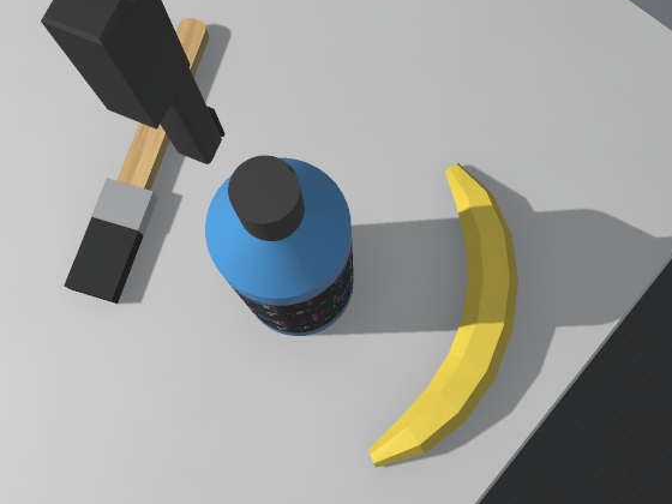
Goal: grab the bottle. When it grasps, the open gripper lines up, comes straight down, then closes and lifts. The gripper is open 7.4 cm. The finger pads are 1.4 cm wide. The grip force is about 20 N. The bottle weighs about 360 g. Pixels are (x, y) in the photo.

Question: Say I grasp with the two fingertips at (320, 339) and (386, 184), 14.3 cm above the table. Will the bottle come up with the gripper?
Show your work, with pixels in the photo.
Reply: Way in: clear.
Between the pads: nothing. They close 1.2 cm to the side of it.
Answer: No
